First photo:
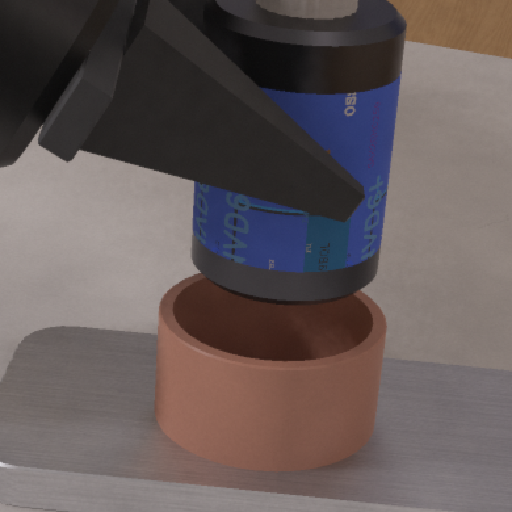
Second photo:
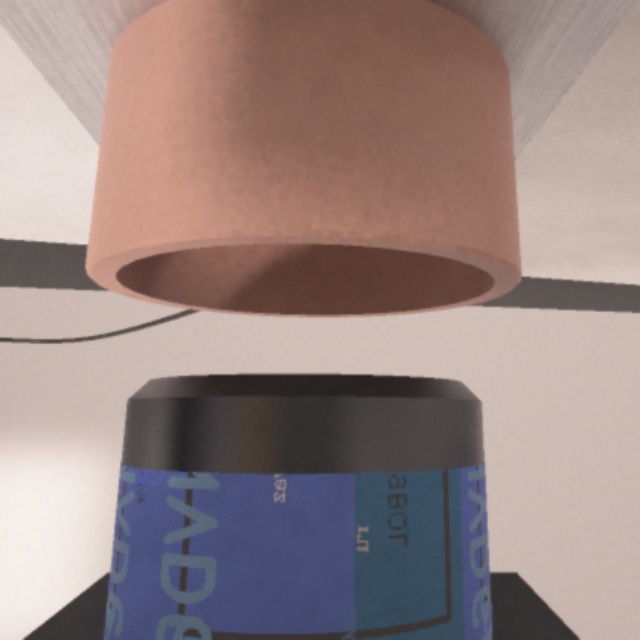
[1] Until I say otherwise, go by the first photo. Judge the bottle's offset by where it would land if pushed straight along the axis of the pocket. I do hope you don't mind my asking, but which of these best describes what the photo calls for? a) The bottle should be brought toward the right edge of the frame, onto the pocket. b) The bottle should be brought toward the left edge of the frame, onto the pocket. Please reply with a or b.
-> b

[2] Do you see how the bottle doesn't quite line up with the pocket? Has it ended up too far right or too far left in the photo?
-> It's ended up too far right.

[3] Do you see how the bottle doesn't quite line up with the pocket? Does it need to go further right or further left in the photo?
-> It needs to go further left.
